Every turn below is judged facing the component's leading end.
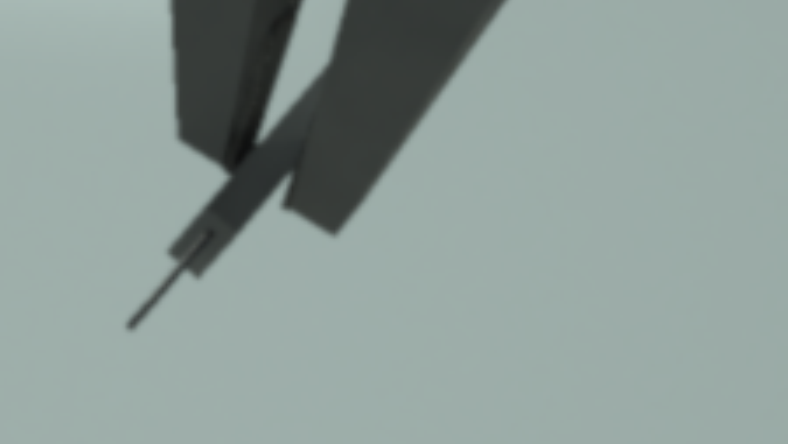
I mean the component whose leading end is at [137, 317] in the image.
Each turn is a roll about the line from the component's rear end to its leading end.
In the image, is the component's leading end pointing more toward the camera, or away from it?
toward
